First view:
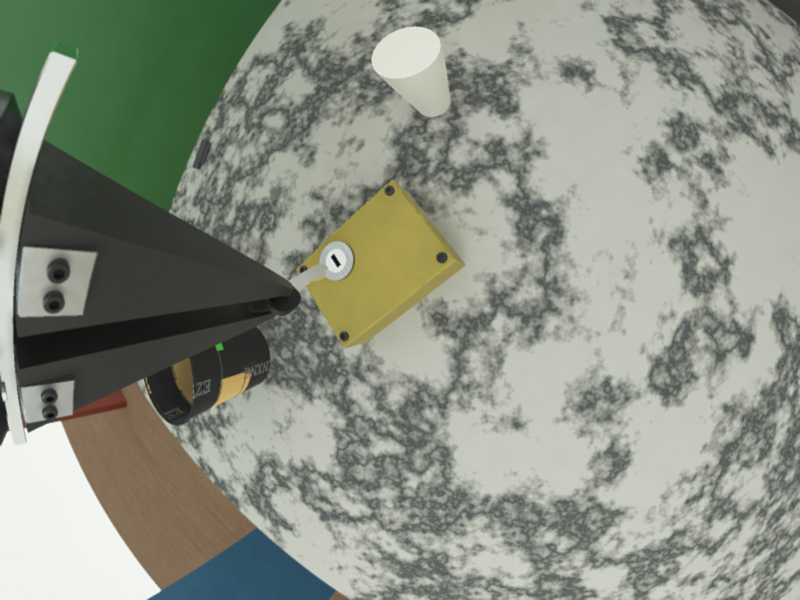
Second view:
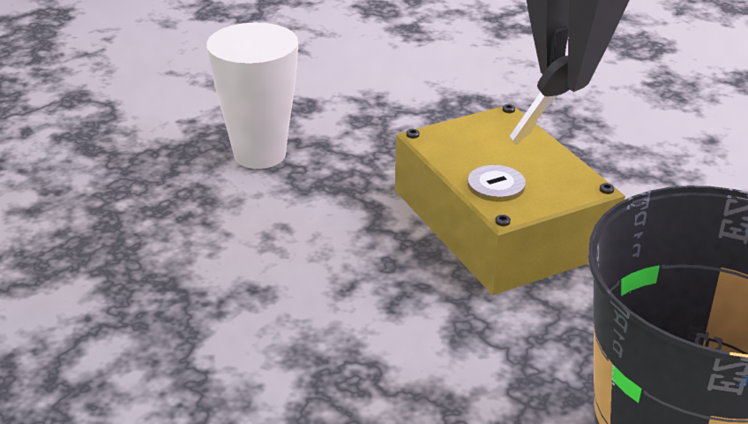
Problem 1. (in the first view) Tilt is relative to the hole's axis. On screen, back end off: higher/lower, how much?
Lower, 25°
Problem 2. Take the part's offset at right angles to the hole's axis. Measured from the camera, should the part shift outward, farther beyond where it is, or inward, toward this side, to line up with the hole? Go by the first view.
Outward
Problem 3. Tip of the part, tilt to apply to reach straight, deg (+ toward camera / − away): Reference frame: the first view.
-2°
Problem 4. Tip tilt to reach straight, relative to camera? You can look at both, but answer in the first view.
2° away from the camera.
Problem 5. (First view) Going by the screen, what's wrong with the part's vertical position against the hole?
It's low
